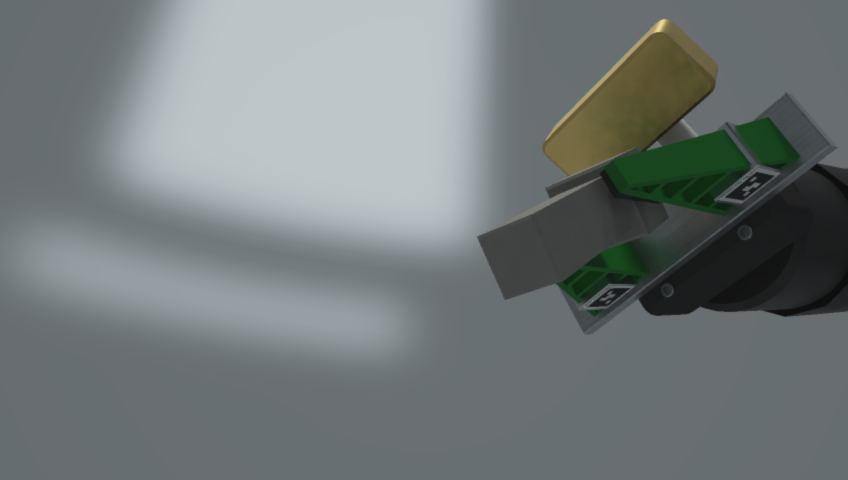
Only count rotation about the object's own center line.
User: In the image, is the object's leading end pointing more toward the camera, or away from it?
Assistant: toward
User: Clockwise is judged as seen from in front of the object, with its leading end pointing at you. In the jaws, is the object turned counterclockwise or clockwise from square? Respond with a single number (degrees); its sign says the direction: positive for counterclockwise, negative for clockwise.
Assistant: -19.4
